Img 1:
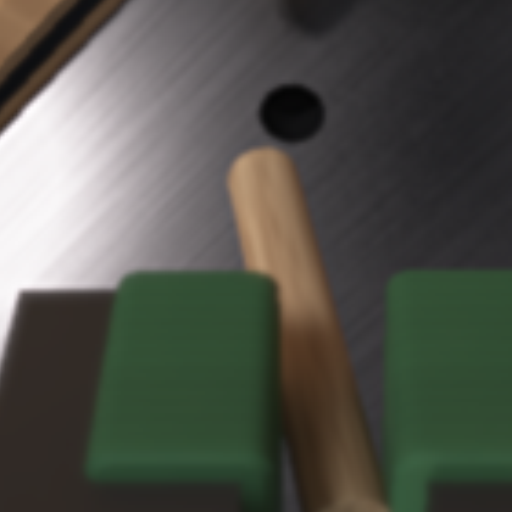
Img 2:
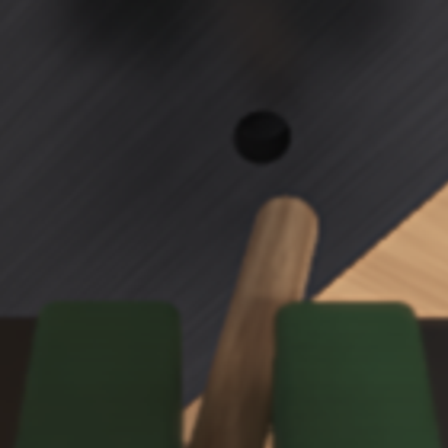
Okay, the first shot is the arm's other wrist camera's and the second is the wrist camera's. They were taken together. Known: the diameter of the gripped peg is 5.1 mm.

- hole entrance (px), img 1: (291, 113)
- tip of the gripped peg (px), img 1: (263, 179)
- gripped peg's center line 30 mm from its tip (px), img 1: (327, 437)
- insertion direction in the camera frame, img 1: [0.00, -0.61, 0.79]
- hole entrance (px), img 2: (262, 137)
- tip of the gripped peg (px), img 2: (287, 225)
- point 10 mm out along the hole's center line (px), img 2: (264, 191)
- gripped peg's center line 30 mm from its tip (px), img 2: (232, 428)
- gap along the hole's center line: 13 mm
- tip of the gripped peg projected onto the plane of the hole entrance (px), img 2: (282, 152)
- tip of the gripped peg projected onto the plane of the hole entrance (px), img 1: (268, 96)
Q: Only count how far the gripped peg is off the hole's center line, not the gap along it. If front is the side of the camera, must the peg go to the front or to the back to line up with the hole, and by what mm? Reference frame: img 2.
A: To the front, 2 mm.
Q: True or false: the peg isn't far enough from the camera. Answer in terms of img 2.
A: False
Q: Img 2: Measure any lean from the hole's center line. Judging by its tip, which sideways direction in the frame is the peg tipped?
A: Right
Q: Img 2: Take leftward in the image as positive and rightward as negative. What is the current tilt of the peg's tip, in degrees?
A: -9°
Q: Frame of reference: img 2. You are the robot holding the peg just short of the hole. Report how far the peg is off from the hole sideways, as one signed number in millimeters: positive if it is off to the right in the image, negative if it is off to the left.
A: +2 mm
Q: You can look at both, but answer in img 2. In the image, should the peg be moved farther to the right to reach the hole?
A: No
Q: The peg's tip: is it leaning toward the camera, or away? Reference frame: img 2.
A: away
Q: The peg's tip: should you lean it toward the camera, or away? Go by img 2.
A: toward
